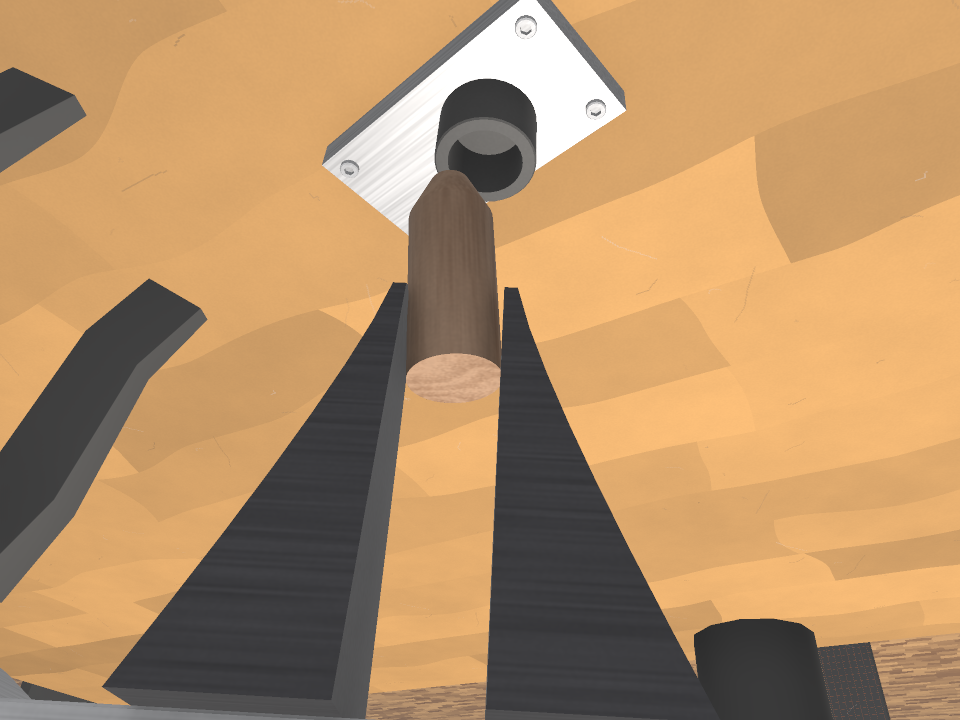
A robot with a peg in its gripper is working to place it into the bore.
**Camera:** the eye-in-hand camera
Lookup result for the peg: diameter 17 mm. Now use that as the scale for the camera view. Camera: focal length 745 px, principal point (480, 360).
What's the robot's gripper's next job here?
Swing the peg's tail end 6 deg left and 6 deg towards the camera, pivoting on its leading end. Shift the peg 0.74 cm right and 1.28 cm away from the camera. Then guide it straight in.

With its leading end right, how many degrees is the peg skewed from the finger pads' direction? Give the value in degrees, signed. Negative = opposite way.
-5
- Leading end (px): (450, 184)
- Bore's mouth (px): (485, 162)
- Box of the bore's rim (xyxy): [448, 130, 522, 192]
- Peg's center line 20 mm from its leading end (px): (451, 258)
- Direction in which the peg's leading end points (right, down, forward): [-0.04, -0.85, 0.53]
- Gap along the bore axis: 2.55 cm
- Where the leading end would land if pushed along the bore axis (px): (458, 113)
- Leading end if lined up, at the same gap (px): (479, 233)
